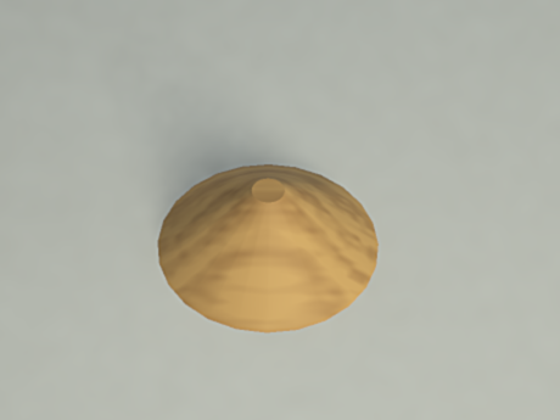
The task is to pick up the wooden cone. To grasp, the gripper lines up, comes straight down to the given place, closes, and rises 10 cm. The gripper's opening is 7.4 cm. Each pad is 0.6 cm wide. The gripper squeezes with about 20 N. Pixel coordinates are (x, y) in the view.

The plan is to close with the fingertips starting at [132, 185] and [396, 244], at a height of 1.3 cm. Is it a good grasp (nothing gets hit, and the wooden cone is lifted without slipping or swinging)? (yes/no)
no
